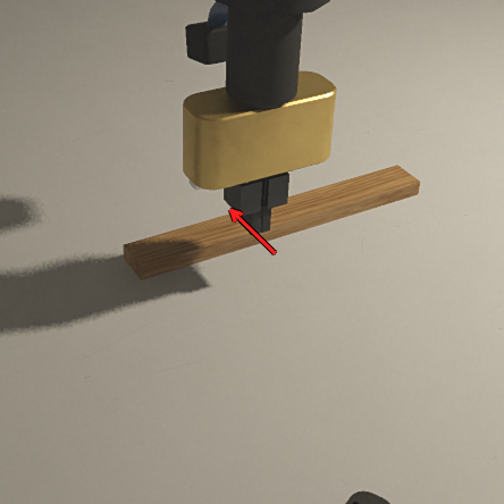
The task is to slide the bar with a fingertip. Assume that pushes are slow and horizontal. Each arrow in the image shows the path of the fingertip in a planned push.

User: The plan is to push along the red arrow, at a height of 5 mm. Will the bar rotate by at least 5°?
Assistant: Yes.
